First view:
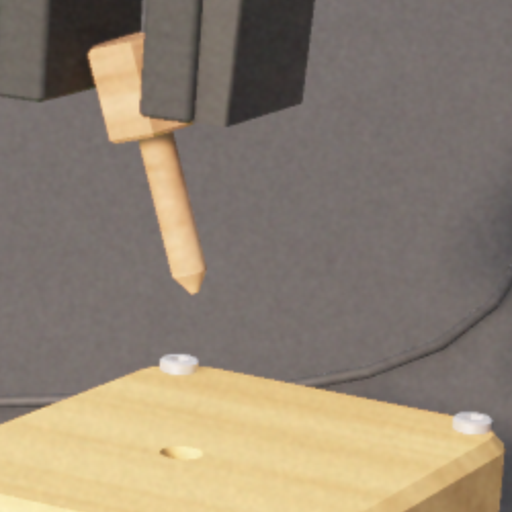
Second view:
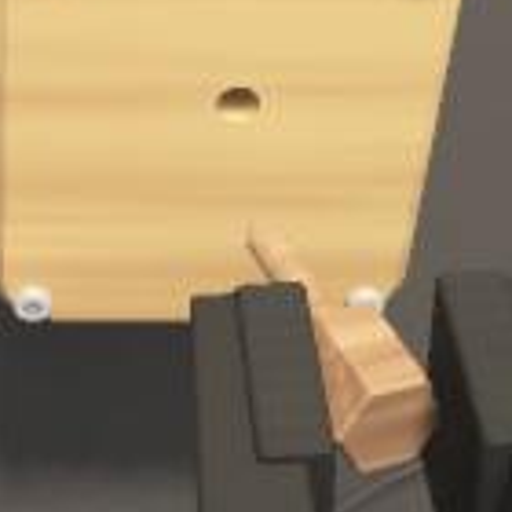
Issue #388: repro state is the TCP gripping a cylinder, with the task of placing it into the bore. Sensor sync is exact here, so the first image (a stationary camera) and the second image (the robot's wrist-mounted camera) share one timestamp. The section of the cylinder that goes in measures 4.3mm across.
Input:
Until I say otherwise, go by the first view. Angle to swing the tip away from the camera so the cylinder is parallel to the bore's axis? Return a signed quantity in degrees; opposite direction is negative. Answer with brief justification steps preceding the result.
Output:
If it were straight, the cylinder would be seen about 77° from end-on
It's seen about 80° from end-on
Its tail end leans 80 - 77 = 3° away from the camera, so its tip points toward the camera
Final answer: 3

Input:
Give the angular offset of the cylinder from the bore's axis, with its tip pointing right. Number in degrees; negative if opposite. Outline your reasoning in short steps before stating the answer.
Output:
Tip at [194, 292]
30 mm back along its center line: [134, 51]
If it were straight, that would be at [212, 47]
The difference has a component of 77.3 px left
At about 8.47 px/mm, that's 77.3 / 8.47 = 9.1 mm
Its tail end leans asin(9.1 / 30) = 18° that way, so its tip points right
Final answer: 18

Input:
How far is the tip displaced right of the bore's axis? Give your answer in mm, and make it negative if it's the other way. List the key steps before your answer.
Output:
Tip at [194, 292], bore at [181, 452]
Gap along the axis ≈ 20.2 mm
Pushed straight in, it lands at [183, 453]
Its miss has a component of 2.0 px right
Scale that way ≈ 8.27 px/mm
Offset = 2.0 / 8.27 = 0.2 mm
Final answer: 0.2
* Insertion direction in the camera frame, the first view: [-0.09, 0.98, 0.15]
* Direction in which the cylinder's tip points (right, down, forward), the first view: [0.22, 0.97, 0.13]
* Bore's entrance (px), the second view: [238, 104]
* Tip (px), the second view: [254, 222]
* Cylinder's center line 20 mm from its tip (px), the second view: [336, 344]
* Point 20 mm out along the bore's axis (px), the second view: [256, 221]
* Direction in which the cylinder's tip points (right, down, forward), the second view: [-0.33, -0.43, 0.84]
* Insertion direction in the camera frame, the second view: [-0.03, -0.53, 0.85]
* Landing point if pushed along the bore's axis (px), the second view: [235, 103]

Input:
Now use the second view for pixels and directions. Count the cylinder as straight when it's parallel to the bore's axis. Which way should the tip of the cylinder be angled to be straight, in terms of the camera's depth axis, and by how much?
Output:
Toward the camera, 2°

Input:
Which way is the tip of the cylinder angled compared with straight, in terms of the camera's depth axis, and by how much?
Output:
Away from the camera, 2°
